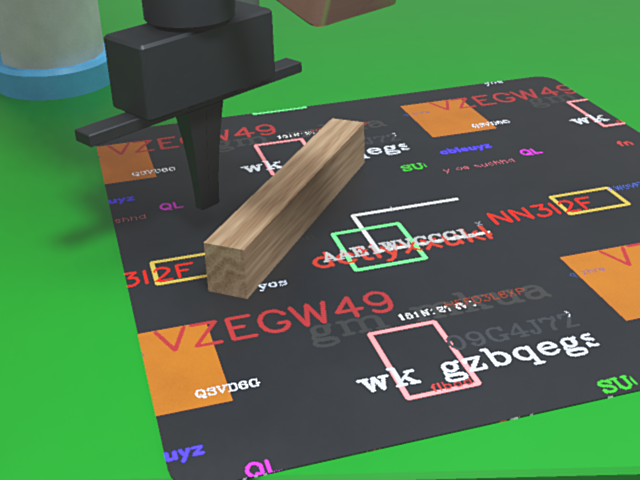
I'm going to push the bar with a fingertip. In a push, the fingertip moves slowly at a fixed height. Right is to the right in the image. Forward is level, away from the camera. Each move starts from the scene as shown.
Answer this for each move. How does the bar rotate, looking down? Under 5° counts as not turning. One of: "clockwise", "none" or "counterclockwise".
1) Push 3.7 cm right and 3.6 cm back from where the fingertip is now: counterclockwise
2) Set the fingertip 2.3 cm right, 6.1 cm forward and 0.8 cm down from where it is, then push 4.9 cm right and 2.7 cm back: clockwise
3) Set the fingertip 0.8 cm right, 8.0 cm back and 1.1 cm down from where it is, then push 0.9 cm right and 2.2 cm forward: none
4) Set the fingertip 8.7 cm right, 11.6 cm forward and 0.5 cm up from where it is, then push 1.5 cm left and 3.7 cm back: none
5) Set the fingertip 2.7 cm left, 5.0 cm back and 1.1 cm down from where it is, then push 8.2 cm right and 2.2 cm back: counterclockwise
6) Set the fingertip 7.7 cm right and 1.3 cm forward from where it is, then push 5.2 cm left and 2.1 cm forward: counterclockwise
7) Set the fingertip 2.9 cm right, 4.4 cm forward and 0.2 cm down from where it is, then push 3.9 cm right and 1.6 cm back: clockwise
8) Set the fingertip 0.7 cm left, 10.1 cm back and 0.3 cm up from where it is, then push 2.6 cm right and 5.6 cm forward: none
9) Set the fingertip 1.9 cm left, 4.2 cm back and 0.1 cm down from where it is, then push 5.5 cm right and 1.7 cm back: counterclockwise
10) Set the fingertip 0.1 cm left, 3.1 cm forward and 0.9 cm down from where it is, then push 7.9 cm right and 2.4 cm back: clockwise
